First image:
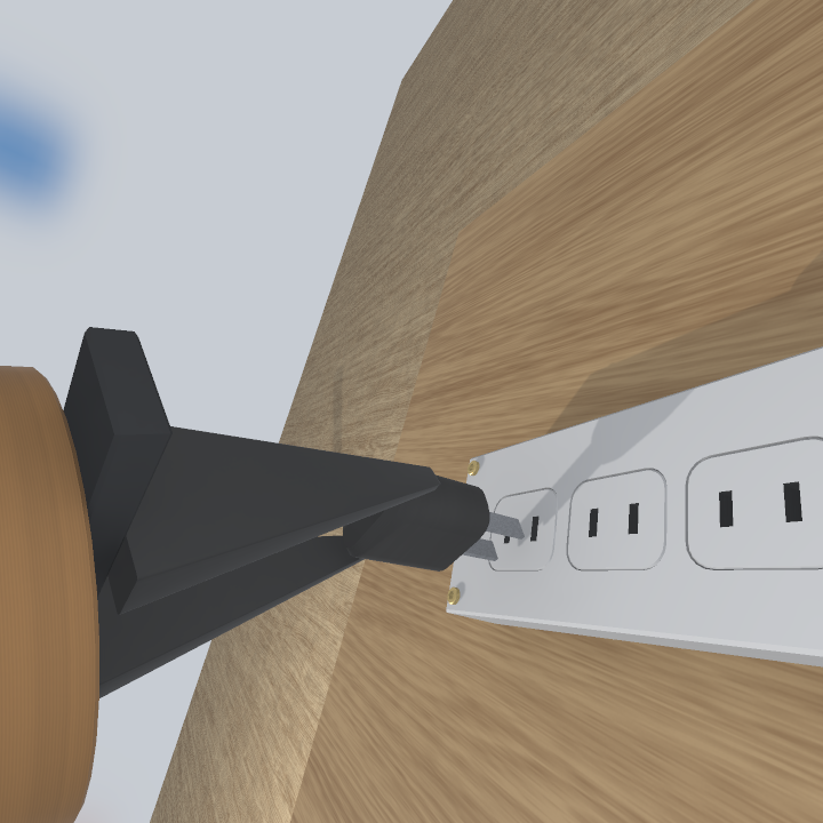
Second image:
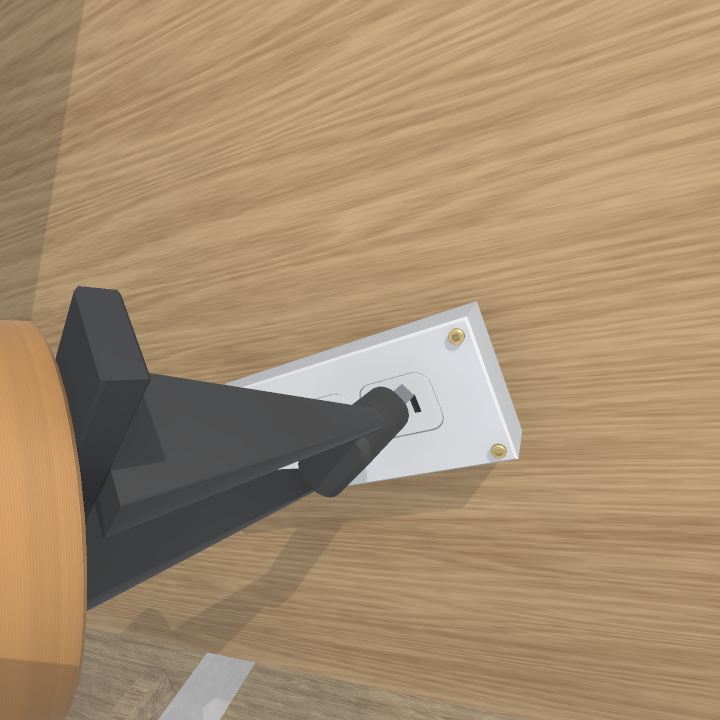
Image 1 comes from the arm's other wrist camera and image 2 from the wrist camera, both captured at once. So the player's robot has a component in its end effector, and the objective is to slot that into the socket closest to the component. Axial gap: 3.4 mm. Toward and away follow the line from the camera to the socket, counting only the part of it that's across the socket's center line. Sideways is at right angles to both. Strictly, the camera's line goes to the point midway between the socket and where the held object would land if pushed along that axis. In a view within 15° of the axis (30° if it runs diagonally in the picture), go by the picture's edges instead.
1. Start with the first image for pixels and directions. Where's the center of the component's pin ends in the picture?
[507, 540]

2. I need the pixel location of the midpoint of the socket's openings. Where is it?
[520, 530]

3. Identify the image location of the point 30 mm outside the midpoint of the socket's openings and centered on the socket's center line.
[440, 503]

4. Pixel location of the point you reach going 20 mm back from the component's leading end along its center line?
[456, 529]

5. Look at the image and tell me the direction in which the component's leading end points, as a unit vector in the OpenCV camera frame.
[0.82, 0.28, 0.50]

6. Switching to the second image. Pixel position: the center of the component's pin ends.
[397, 400]

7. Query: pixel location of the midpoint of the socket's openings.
[400, 407]

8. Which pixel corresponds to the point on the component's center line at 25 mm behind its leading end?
[368, 427]

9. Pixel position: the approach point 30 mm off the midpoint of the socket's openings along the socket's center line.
[374, 445]

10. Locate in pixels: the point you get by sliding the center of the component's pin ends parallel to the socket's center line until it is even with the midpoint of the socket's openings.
[400, 397]

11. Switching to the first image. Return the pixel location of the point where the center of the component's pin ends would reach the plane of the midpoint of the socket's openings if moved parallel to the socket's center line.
[516, 543]

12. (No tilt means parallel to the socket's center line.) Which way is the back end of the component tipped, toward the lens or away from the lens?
Toward the lens

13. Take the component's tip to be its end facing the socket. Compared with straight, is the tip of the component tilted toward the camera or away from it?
The tip is tilted 6° away from the camera.

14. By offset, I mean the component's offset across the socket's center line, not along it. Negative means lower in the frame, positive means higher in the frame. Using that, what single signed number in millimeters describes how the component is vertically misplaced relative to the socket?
-4.3 mm

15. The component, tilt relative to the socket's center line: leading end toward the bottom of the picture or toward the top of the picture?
Up

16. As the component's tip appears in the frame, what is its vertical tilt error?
Tip tilted up

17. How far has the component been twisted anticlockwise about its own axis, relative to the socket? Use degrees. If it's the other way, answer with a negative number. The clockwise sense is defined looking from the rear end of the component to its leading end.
30
